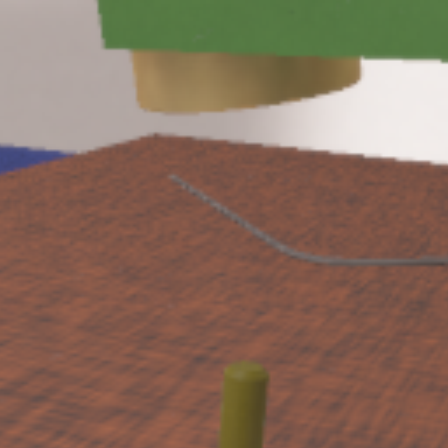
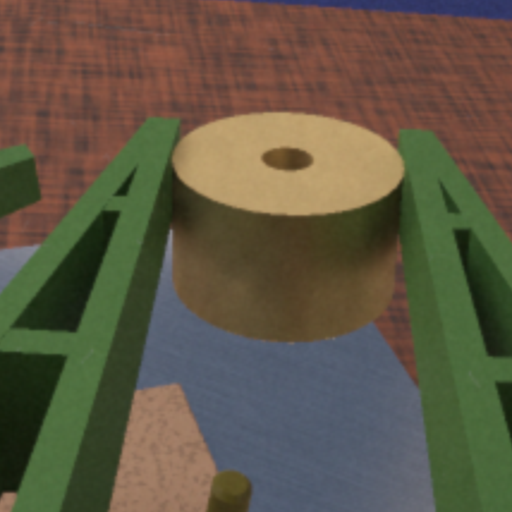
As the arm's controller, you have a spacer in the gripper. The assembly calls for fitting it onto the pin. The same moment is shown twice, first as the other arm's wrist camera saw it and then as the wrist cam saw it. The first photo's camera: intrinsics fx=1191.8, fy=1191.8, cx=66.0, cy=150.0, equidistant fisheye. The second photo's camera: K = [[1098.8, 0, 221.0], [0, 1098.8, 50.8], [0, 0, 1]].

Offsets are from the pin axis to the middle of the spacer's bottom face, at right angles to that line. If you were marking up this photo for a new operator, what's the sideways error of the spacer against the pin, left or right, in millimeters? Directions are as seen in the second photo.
Right, 1.0 mm

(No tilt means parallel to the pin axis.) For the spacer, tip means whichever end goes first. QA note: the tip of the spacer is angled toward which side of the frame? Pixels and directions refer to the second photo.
Right

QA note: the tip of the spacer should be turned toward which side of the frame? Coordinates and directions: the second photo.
Left

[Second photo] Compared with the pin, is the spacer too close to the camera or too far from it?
Too far

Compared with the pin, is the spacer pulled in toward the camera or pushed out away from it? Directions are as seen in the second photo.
Pushed out

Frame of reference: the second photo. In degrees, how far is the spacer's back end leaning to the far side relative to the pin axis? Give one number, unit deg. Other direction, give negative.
6

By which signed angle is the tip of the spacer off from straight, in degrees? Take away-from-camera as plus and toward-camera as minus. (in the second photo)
-6°
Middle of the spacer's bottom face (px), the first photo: (250, 91)
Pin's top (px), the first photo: (247, 366)
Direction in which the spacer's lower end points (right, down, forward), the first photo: [0.15, 0.97, 0.17]
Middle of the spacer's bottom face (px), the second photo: (282, 278)
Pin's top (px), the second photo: (232, 482)
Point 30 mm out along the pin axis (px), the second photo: (264, 329)
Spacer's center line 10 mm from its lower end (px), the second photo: (285, 212)
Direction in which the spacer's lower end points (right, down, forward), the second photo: [-0.02, 0.94, 0.35]
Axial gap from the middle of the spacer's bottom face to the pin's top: 36.9 mm
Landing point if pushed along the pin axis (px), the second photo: (242, 468)
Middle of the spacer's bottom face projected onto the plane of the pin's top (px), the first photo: (234, 359)

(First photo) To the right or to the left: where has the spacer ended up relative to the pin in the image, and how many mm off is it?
To the left, 1.8 mm

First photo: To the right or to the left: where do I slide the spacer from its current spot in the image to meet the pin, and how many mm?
To the right, 1.8 mm
